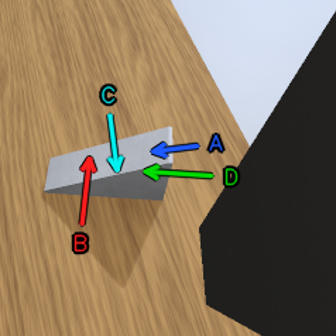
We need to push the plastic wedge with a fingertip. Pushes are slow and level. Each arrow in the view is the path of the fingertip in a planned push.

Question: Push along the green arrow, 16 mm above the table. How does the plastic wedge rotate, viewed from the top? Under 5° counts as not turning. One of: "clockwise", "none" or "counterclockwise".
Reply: none
